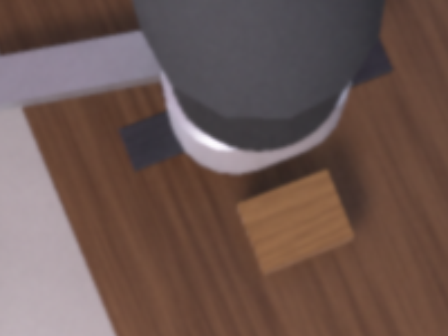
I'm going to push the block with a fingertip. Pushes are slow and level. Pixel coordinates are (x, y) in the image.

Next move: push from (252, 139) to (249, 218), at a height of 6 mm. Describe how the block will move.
It slides, and turns counterclockwise by about 35° (seen from above).
